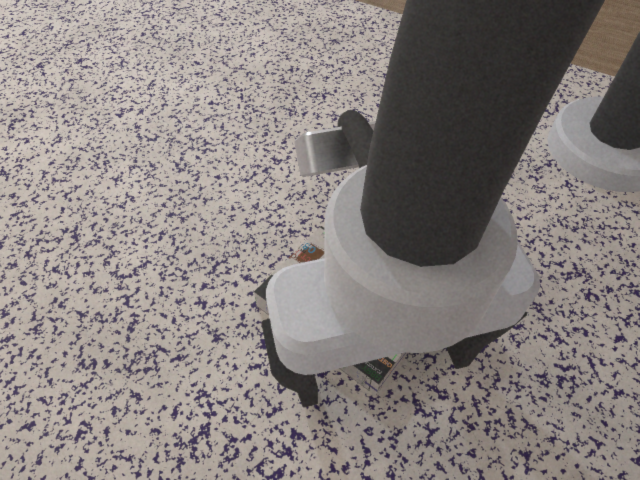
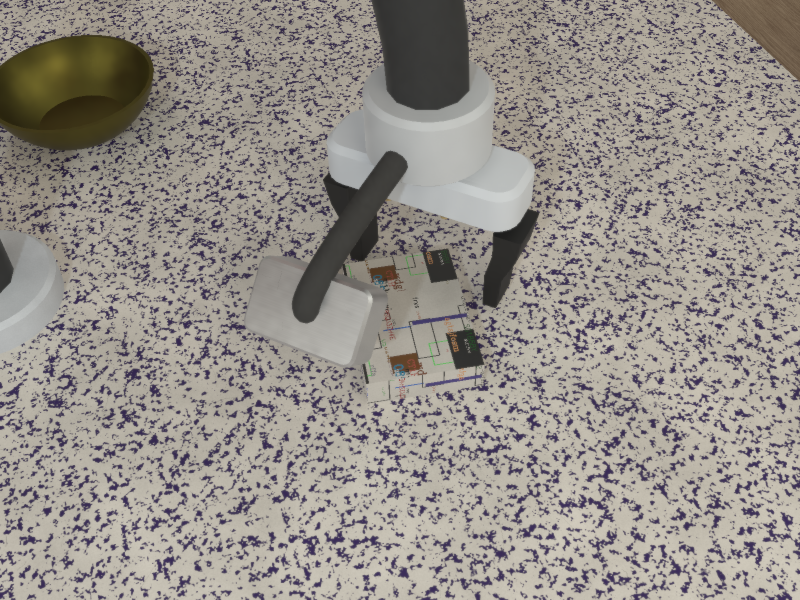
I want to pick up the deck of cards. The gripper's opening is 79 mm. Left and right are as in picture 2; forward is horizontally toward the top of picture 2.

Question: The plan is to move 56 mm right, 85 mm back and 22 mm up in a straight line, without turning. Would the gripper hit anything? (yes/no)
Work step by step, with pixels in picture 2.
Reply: Path of the gripper's tip: (428, 270) to (539, 355)
Height above the table: 7 mm to 30 mm
After 12 mm, a finger hits the deck of cards at (372, 269).
Answer: yes
